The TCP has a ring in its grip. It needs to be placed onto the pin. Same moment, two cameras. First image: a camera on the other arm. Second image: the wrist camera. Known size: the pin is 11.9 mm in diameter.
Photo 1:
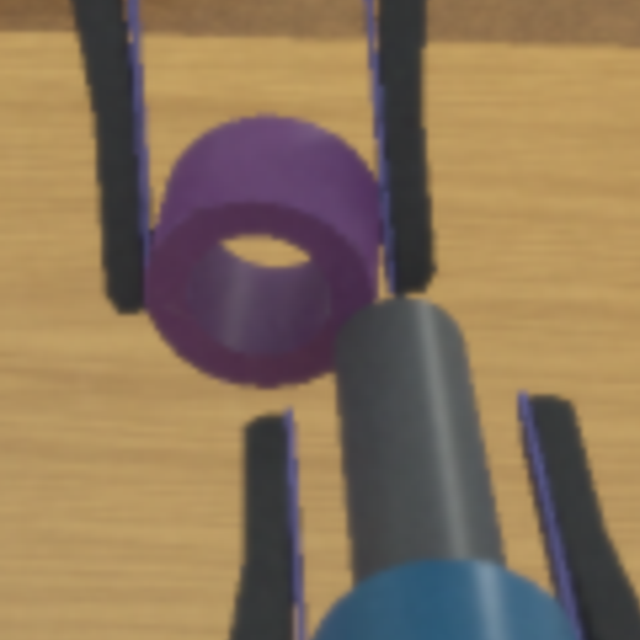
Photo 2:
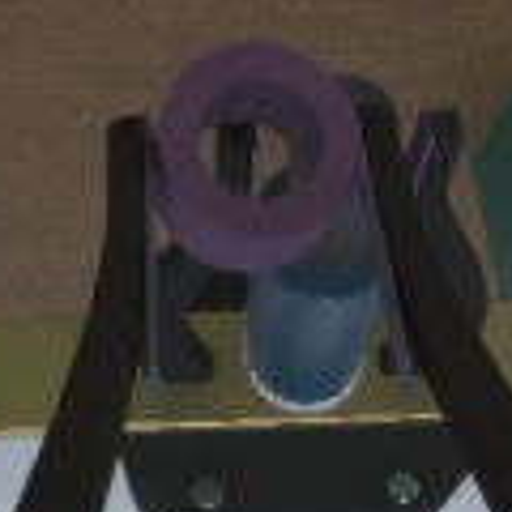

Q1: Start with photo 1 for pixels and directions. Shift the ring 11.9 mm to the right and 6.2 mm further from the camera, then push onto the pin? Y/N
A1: No. Swing the ring's rear end 7° to the left and 2° further from the camera, pivoting on its leading end. Then make that move, and guide it straight on.
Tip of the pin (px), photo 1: [399, 353]
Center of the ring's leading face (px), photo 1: [258, 297]
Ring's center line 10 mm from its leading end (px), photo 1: [269, 233]
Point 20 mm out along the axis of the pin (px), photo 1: [383, 234]
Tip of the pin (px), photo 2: [346, 124]
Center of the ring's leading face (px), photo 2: [242, 177]
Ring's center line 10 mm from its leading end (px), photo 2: [255, 149]
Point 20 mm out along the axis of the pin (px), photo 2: [360, 54]
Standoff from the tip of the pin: 1.4 mm
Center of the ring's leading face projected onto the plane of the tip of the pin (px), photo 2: [241, 181]
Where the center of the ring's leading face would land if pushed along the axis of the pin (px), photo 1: [259, 306]
